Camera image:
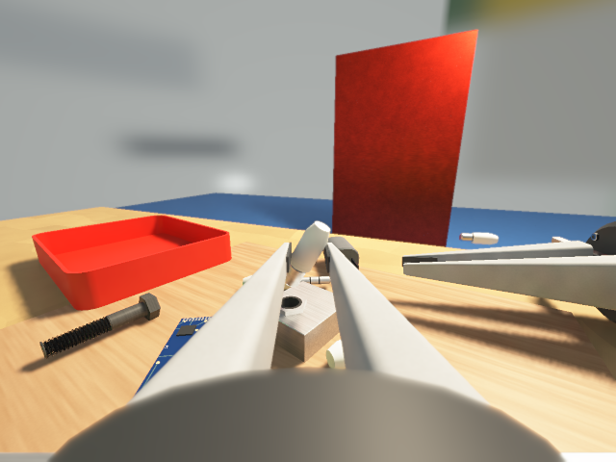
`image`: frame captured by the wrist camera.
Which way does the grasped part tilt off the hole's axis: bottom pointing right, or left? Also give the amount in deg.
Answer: 26.7 degrees left
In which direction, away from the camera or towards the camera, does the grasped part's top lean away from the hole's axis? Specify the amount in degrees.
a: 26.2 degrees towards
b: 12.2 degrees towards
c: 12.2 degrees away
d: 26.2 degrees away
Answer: b
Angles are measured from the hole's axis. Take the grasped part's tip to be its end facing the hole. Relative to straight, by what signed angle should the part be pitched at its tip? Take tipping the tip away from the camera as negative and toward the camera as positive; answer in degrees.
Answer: +12.2°
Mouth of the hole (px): (290, 302)
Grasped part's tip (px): (289, 282)
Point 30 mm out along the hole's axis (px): (288, 256)
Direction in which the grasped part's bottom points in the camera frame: [-0.46, 0.80, 0.38]
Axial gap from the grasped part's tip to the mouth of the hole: 14 mm
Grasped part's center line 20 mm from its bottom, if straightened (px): (288, 250)
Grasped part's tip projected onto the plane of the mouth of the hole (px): (290, 302)
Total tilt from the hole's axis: 29.2 degrees
